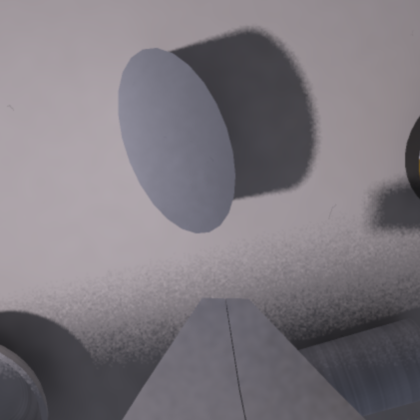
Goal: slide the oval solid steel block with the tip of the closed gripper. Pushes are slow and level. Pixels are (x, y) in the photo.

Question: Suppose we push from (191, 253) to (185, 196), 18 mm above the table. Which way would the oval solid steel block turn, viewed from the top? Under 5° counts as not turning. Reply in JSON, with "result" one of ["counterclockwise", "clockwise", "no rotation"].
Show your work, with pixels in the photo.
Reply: In the photo, it goes mostly up.
The center of mass is at (179, 138).
The push's line passes through the center of mass.
Pushing up, through the center of mass, slides it with almost no turn.
Answer: {"result": "no rotation"}
